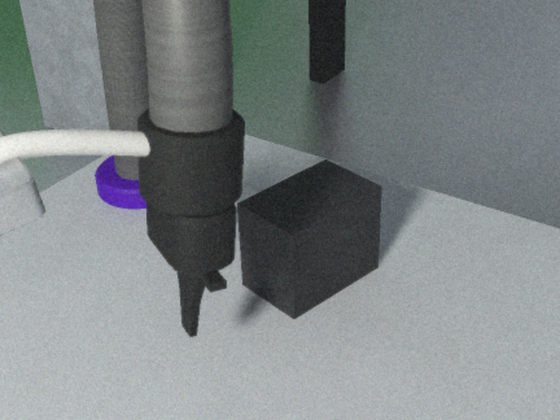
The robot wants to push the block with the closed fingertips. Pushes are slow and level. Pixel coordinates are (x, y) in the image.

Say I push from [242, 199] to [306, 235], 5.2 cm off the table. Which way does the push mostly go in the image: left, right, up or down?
right

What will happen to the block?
It slides, and turns counterclockwise by about 35° (seen from above).
